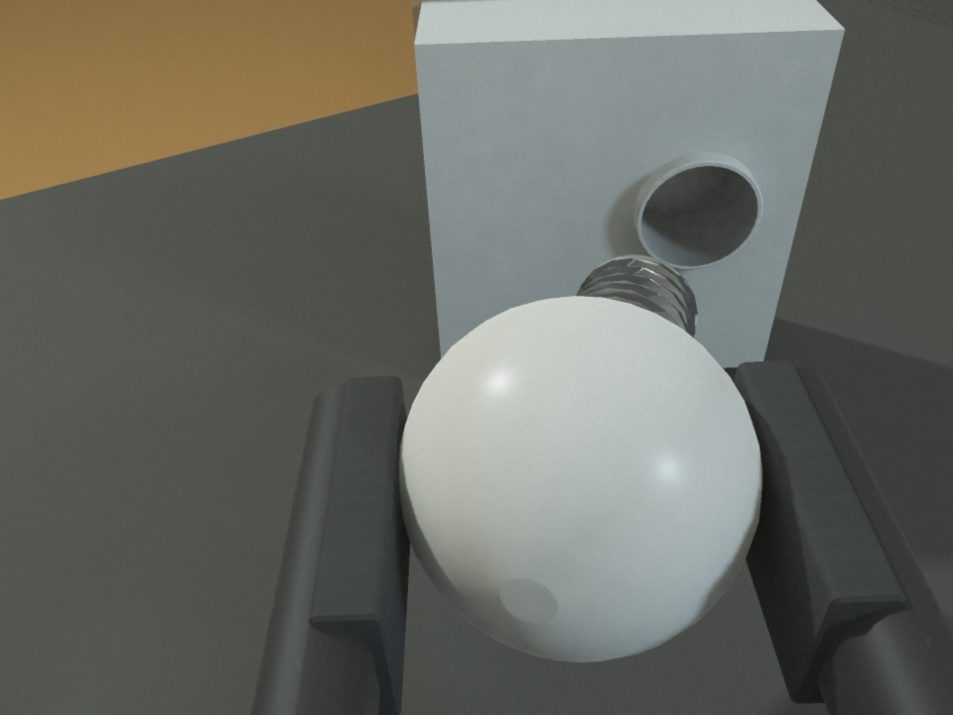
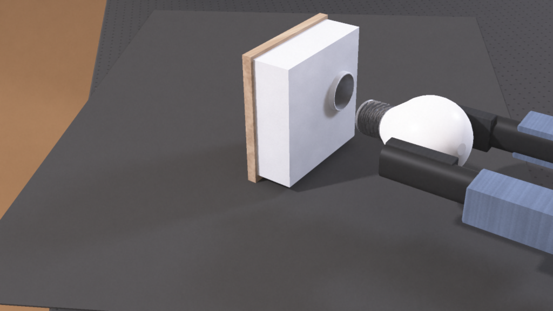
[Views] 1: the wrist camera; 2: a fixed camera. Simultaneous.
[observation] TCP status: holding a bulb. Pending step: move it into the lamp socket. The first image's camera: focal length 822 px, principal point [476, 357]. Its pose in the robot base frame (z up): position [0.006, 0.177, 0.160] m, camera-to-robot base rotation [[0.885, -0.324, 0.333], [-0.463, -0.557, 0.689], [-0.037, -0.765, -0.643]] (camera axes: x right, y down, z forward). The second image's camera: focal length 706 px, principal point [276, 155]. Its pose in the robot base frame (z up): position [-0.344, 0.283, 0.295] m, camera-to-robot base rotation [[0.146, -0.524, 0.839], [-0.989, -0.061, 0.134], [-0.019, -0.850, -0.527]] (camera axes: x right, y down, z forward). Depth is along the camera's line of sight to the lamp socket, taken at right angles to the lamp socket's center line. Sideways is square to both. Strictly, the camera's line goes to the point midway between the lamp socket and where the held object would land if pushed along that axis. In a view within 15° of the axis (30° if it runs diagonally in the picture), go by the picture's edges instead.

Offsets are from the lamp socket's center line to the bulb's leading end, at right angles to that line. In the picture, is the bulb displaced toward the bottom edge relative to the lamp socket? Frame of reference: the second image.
Yes
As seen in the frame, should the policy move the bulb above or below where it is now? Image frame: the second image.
Above
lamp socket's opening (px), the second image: [344, 91]
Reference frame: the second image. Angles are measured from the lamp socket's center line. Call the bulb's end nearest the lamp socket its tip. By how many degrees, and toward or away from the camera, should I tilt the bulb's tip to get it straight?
20.4 degrees, toward the camera.
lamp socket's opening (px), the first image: [699, 218]
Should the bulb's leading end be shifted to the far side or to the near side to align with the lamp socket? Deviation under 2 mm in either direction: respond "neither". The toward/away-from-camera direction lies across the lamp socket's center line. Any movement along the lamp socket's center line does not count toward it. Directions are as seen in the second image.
far side
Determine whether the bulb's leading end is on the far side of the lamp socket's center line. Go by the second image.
no
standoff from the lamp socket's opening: 31.5 mm
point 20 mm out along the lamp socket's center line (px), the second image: [367, 98]
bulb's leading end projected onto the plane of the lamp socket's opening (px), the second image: [330, 104]
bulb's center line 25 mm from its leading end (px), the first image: [614, 366]
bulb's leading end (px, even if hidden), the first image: [636, 308]
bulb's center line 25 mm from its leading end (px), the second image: [392, 125]
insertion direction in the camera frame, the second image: [-0.81, -0.30, 0.51]
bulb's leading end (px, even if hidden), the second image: [368, 116]
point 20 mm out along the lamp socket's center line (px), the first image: [717, 265]
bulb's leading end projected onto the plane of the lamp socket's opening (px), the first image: [617, 230]
